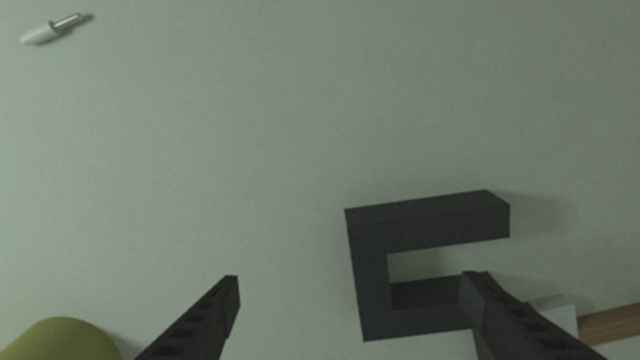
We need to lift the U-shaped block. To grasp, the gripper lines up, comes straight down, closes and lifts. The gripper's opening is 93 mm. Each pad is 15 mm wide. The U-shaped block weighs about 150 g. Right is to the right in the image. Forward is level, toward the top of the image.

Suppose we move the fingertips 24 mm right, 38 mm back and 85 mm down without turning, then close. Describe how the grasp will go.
It's held firmly, and lifts cleanly.

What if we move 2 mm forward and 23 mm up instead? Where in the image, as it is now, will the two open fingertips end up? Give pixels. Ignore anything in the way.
[223, 323] and [487, 318]

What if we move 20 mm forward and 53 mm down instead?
[259, 202] and [425, 198]

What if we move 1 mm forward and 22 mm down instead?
[250, 261] and [442, 257]

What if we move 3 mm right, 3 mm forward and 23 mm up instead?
[232, 320] and [496, 315]

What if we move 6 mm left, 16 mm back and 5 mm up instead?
[225, 330] and [446, 326]

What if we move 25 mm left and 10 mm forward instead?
[177, 270] and [401, 265]

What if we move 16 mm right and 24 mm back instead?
[280, 336] and [491, 332]

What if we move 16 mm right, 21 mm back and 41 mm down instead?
[288, 279] and [454, 275]
